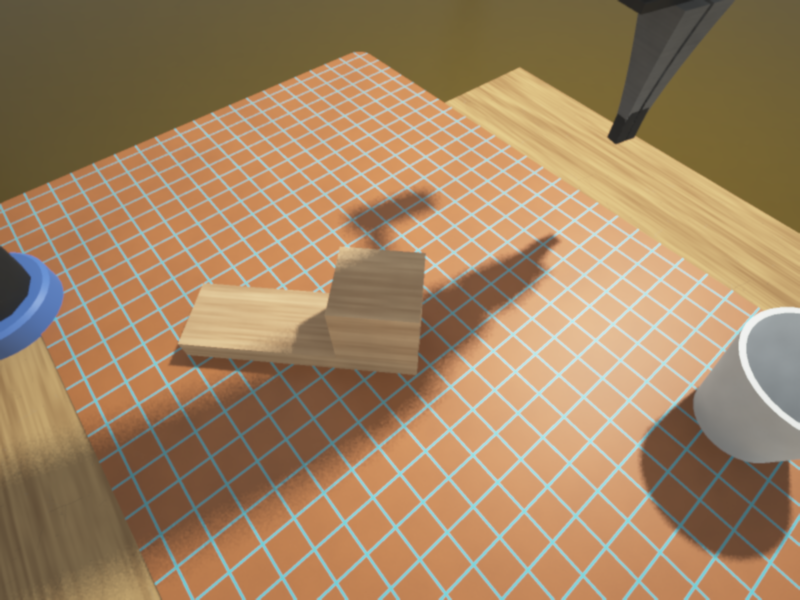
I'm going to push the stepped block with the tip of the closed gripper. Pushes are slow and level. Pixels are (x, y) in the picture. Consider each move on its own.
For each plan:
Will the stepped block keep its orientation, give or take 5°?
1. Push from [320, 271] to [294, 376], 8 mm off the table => No
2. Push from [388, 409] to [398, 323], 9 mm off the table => No
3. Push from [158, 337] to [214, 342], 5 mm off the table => Yes
